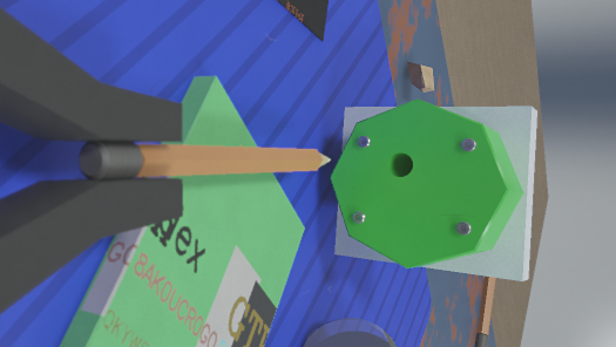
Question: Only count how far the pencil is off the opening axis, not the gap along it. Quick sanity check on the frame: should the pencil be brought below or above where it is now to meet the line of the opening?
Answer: Above
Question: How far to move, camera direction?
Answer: 15.8 mm toward the camera.
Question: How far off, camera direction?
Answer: 15.8 mm too far from the camera.
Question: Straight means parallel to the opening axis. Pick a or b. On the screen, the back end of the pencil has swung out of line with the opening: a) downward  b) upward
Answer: a
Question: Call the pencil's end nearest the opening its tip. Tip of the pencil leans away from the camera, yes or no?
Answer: Yes
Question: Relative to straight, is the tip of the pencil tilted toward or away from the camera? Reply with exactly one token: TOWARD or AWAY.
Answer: AWAY
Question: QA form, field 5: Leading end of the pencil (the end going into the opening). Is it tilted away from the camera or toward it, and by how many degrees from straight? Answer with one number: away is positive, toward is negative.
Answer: 3°
